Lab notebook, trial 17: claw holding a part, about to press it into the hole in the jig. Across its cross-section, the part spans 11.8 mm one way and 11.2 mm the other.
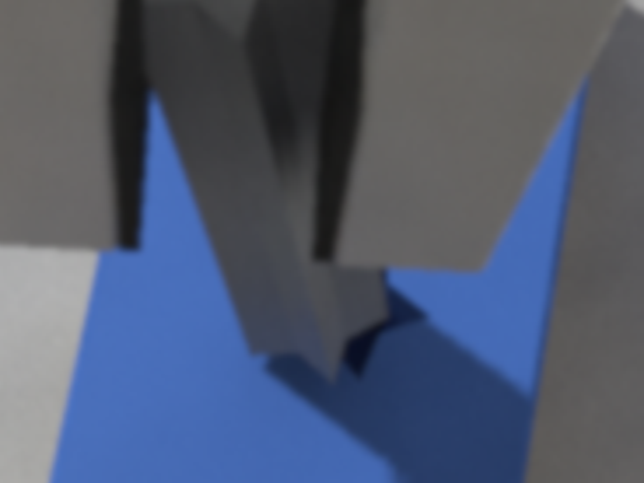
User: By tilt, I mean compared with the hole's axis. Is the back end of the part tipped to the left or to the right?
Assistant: left

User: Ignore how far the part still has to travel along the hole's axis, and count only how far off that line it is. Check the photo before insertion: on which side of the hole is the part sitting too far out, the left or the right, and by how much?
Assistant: The left, 2.8 mm

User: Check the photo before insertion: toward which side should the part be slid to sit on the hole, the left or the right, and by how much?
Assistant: The right, 2.8 mm

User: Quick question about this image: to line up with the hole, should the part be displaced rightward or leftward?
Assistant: It should be displaced rightward.

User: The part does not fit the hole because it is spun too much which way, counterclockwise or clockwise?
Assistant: counterclockwise

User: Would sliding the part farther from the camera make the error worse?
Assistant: No
